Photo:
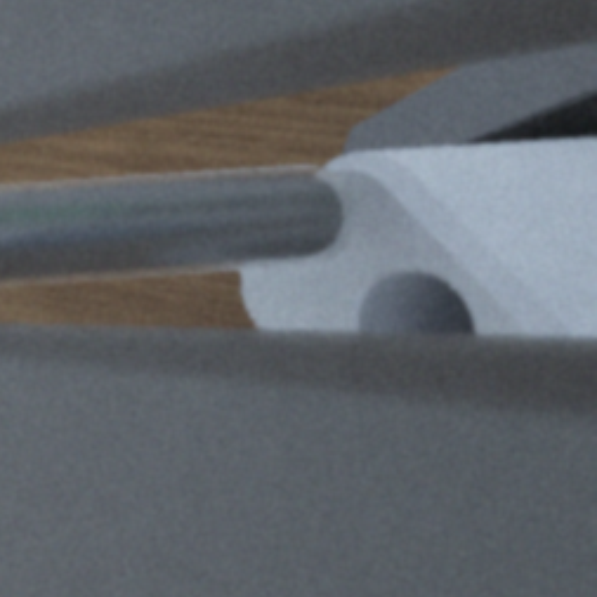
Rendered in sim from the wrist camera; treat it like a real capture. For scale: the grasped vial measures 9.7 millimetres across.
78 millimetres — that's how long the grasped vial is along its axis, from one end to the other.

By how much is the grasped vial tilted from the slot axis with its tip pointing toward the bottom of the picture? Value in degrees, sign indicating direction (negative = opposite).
1
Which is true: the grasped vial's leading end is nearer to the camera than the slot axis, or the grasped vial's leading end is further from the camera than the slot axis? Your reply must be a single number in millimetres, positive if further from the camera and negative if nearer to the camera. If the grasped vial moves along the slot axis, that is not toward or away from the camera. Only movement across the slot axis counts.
3
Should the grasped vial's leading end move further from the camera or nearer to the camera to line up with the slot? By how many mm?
3 mm nearer
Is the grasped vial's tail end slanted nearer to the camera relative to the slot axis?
no
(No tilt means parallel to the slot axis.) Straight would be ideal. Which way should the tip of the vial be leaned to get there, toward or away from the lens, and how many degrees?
Away from the lens, 7°
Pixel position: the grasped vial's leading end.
x=318, y=214
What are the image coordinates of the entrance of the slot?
x=410, y=329
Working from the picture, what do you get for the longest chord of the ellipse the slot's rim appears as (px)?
123
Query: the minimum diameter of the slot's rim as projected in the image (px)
109
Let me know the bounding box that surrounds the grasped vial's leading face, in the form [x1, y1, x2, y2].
[284, 169, 356, 258]
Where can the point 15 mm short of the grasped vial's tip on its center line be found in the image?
x=172, y=224
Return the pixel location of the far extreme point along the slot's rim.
x=355, y=331
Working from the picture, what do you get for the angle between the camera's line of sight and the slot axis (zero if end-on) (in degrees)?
39
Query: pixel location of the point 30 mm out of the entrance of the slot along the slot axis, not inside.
x=138, y=356
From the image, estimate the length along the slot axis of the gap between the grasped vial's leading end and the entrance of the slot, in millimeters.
5
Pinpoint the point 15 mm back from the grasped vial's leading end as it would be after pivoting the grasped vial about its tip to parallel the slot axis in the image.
x=188, y=223
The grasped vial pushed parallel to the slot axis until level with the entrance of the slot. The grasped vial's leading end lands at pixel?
x=359, y=211
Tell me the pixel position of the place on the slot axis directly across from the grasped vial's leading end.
x=368, y=333
